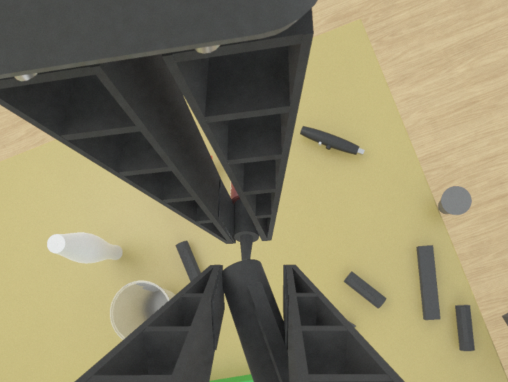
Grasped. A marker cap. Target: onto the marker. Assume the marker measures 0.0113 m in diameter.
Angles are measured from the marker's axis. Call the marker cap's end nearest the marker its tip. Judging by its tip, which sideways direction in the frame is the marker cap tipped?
Left
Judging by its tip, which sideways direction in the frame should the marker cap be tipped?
Right
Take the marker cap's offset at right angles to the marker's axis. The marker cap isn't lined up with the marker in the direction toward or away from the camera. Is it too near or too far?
Too near
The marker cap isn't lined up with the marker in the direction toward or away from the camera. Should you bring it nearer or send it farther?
Farther
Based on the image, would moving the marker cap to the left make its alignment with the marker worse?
Yes
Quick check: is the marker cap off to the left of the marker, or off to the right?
It's off to the left.
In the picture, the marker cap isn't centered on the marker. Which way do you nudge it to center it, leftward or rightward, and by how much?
Rightward, 2 mm
